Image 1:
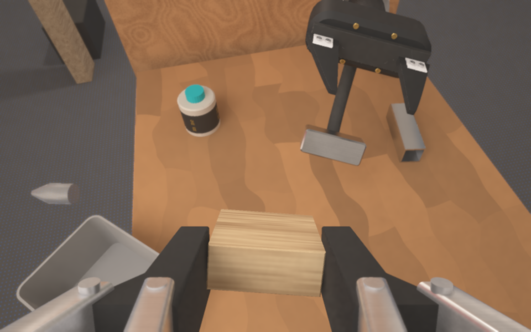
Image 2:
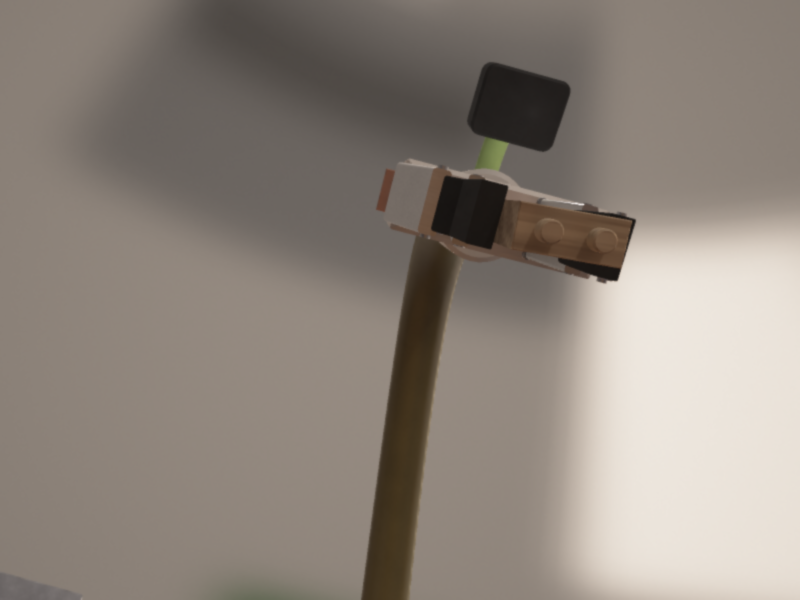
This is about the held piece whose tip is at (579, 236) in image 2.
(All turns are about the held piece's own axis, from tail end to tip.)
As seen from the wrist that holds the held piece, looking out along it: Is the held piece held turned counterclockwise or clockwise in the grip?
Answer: Clockwise
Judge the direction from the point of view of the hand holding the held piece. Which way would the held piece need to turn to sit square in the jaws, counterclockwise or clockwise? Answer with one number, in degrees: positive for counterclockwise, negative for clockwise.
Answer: 4
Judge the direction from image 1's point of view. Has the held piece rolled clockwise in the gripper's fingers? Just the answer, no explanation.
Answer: Yes
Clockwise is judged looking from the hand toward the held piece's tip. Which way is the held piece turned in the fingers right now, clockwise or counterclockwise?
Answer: Clockwise
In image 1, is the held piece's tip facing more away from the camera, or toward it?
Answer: Away
